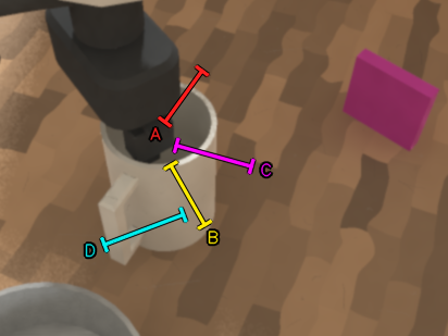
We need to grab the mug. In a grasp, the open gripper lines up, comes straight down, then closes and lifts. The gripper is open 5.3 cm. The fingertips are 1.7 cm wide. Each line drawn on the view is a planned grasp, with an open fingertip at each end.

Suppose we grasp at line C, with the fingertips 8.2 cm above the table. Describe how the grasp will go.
It's held firmly, and lifts cleanly.
